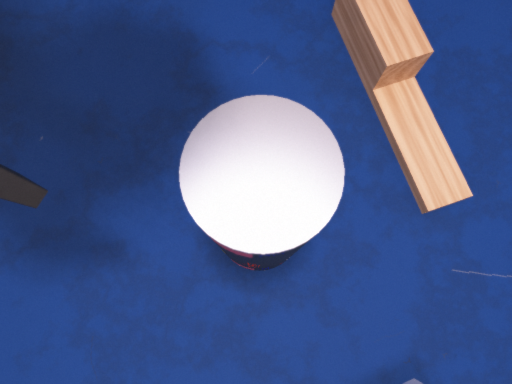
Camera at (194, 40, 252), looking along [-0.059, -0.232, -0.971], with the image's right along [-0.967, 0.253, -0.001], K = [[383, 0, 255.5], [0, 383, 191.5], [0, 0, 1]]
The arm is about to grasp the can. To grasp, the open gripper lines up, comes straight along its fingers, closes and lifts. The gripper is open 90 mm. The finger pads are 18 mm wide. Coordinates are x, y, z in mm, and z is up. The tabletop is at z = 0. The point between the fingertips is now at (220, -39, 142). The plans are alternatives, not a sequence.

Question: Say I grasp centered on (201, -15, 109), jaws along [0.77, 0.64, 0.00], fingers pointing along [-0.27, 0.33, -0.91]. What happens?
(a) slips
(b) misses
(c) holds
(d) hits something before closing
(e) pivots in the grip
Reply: a

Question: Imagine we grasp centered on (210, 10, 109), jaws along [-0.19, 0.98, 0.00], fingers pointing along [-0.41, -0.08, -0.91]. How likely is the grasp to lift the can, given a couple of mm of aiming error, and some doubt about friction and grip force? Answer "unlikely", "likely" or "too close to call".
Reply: unlikely
